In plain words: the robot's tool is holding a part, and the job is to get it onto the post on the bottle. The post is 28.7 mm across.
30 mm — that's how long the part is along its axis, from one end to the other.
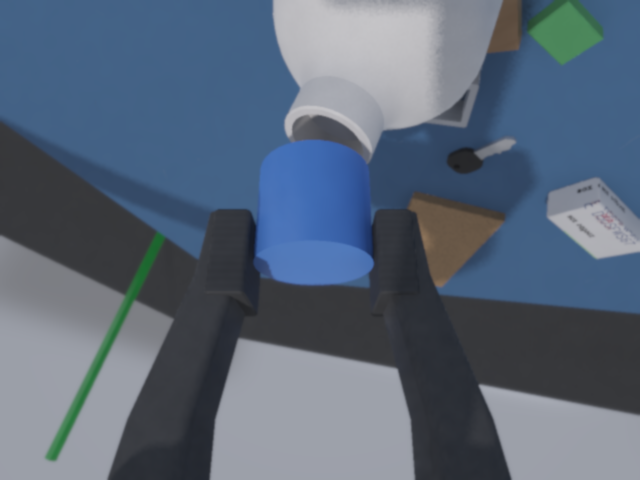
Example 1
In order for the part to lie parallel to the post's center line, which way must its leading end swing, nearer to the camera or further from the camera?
Nearer
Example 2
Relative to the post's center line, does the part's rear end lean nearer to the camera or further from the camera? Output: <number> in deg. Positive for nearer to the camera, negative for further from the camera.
8
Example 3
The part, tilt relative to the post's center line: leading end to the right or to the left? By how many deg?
Left, 20°
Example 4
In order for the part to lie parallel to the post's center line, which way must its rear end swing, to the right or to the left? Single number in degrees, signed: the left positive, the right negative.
20
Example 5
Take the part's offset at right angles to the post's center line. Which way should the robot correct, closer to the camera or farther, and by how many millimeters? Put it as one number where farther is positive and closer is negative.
-2 mm
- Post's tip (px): [327, 142]
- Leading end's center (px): [314, 174]
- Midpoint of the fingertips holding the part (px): [314, 228]
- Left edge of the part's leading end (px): [261, 165]
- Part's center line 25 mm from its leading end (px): [313, 250]
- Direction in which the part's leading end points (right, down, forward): [0.00, -0.92, 0.40]
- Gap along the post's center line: 11 mm
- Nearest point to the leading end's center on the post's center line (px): [314, 170]
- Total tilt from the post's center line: 21°
